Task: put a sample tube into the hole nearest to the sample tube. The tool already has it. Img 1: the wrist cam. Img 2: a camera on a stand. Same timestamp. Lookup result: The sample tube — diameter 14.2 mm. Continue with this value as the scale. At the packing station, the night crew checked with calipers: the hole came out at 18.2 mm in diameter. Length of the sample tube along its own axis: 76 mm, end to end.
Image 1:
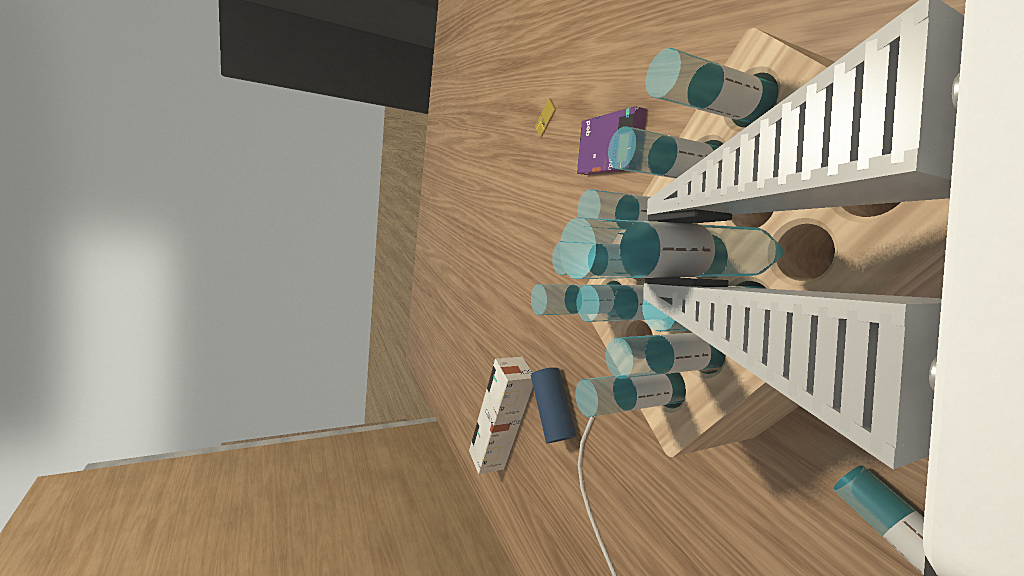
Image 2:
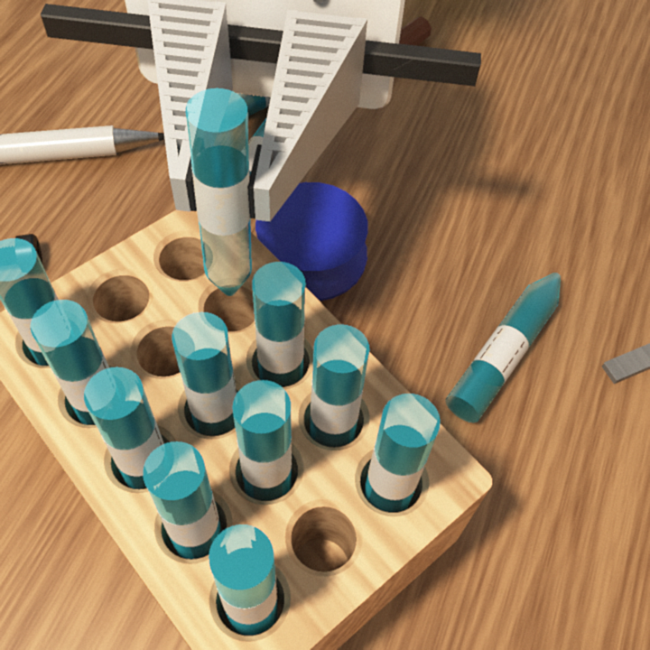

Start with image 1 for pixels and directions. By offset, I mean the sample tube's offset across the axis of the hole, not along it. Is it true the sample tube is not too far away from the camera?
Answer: No
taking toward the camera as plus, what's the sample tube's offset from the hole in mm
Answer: -0.9 mm
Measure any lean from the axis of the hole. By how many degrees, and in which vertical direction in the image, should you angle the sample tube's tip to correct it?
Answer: 1.6° down
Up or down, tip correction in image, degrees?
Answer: Down 1.6°
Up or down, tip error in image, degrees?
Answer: Up 1.6°
